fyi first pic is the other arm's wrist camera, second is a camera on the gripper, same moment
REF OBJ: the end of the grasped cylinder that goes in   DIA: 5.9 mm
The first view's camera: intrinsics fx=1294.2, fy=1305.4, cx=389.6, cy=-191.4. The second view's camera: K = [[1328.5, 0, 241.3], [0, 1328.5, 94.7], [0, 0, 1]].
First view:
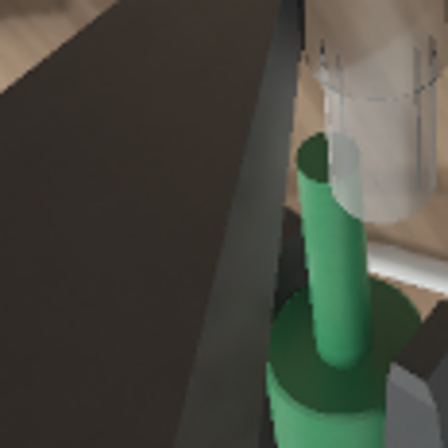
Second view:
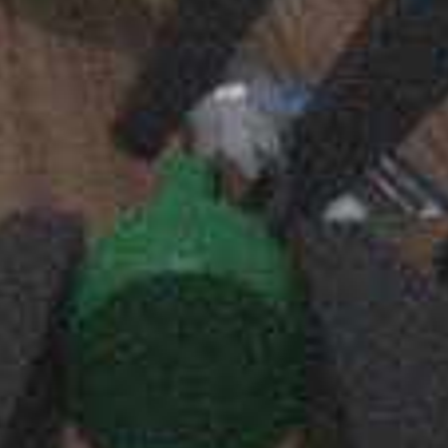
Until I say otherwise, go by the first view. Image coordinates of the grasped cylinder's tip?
[327, 156]
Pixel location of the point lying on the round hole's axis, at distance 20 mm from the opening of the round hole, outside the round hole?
[388, 314]
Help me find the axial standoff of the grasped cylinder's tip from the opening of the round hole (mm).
0 mm
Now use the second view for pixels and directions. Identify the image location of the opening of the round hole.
[241, 189]
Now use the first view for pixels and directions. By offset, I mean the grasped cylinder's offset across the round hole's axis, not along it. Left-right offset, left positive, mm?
5 mm
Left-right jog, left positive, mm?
-5 mm
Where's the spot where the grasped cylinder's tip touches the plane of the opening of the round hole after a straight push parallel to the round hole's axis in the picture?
[327, 155]
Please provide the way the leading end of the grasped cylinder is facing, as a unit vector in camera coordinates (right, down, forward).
[-0.04, -0.82, -0.57]
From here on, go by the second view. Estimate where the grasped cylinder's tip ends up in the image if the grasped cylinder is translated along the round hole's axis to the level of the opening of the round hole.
[183, 182]
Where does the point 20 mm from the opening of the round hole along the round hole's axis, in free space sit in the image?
[248, 265]
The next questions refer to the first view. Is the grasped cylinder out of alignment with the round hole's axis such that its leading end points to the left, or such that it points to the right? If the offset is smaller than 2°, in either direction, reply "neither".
neither
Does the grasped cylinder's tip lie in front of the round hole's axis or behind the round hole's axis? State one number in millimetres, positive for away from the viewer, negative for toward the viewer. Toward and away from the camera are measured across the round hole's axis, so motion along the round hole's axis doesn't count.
3
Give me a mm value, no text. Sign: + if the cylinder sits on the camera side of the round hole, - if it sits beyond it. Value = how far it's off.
-3
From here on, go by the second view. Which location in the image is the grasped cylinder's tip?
[183, 183]
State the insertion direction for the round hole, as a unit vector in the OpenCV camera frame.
[-0.03, -0.25, 0.97]
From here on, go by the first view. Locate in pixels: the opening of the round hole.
[383, 179]
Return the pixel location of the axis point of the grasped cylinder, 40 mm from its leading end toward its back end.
[351, 406]
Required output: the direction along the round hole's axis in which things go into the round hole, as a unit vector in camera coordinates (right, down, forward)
[-0.02, -0.82, -0.58]
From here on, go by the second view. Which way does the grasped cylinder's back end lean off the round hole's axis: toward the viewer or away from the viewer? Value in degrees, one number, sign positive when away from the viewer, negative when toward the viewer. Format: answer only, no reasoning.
0
